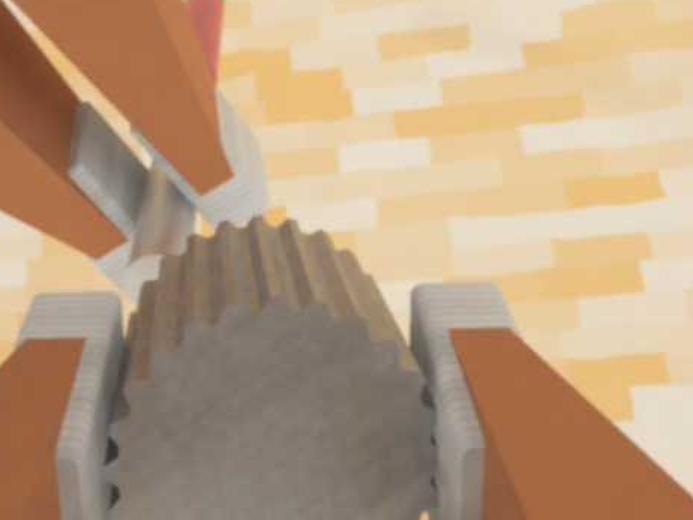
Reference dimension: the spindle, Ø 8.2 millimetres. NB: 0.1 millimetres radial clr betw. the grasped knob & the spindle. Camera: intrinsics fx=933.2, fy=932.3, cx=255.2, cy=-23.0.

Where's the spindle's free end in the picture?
(156, 283)

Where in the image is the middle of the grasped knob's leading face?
(258, 346)

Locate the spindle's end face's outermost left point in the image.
(124, 281)

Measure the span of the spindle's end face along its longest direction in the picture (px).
64

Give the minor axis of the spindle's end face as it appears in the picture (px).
56

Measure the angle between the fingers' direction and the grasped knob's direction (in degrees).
12.5

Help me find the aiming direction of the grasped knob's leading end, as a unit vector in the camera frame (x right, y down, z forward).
[-0.06, -0.04, 1.00]

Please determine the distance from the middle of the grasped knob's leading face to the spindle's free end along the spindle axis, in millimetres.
14

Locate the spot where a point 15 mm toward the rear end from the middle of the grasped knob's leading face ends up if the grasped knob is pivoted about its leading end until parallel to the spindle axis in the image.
(259, 444)

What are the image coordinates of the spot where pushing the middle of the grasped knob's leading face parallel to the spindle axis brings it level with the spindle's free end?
(257, 276)

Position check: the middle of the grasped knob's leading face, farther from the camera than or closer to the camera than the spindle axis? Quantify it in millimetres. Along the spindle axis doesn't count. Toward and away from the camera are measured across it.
2 mm closer

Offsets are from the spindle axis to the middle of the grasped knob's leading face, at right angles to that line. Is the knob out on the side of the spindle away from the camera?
No

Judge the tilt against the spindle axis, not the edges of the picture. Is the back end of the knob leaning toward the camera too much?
Yes

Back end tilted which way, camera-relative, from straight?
Toward the camera.

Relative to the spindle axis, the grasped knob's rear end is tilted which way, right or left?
right

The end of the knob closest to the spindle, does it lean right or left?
It leans left.

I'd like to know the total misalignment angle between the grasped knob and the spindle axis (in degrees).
12.6
